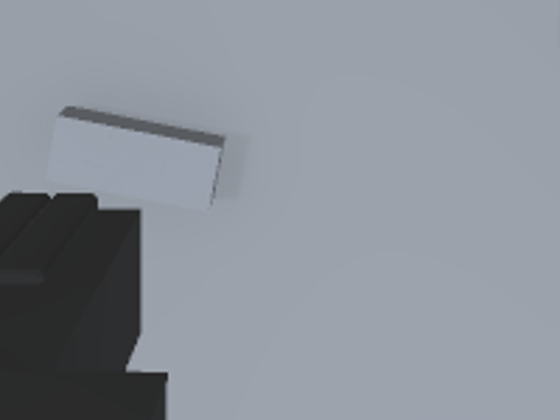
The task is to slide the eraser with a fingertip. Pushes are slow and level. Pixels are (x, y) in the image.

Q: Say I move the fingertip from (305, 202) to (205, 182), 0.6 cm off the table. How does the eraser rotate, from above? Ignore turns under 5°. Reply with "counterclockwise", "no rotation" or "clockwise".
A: no rotation
